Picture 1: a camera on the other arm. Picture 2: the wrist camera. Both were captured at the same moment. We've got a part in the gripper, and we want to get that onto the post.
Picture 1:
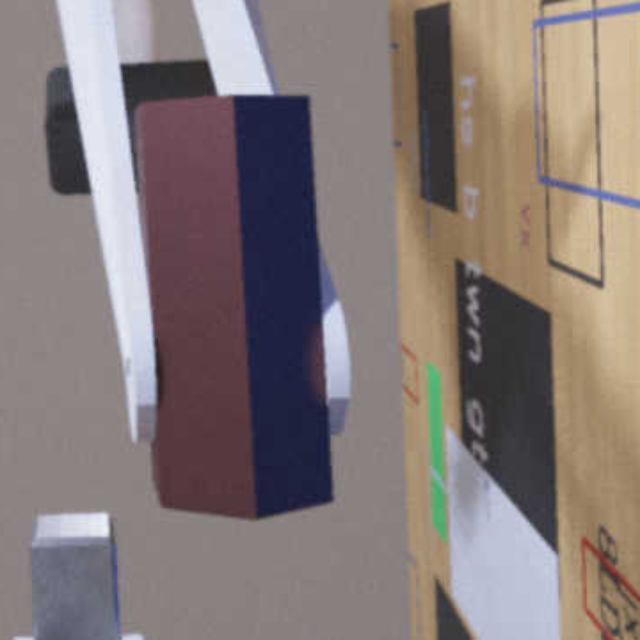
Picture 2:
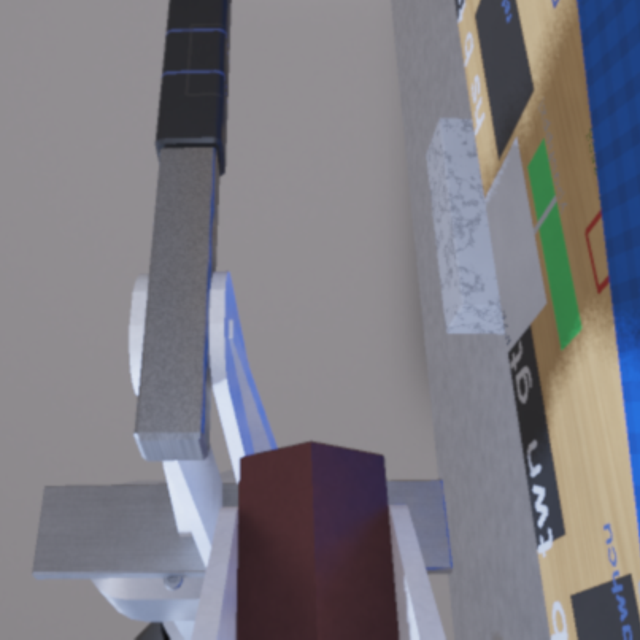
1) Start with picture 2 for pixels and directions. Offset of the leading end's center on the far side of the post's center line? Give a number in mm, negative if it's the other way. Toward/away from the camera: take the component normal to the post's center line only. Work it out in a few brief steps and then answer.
Picture 2: leading end at x=311, y=469, post at x=172, y=450
Picture 1: leading end at x=238, y=492, post at x=72, y=525
Let g be the gap along the axis, d the offset away from picture 2's camera, and s the offset to the right in picture 2
s ≈ 19.1 mm
In picture 2 it looks 1.6 mm out along the axis: 0.95 g + 0.33 d - 0.02 s = 1.6
In picture 1 it looks 3.0 mm out along the axis: 0.96 g - 0.29 d - 0.02 s = 3.0
Solving: g = 2.9 mm, d = -2.2 mm
Final answer: -2.2

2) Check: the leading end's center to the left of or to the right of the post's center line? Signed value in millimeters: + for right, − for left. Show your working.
Leading end at x=311, y=469, post at x=172, y=450
Gap along the axis ≈ 2.9 mm
Pushed straight on, it lands at x=311, y=446
Its miss has a component of 139.1 px right
Scale that way ≈ 7.3 px/mm
Offset = 139.1 / 7.3 = 19.1 mm
Final answer: +19.1
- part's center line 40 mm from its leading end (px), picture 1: x=220, y=143
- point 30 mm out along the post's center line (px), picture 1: x=61, y=261
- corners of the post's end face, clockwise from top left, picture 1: x=38, y=515, x=107, y=513, x=109, y=535, x=36, y=537
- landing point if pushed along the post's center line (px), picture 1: x=240, y=518
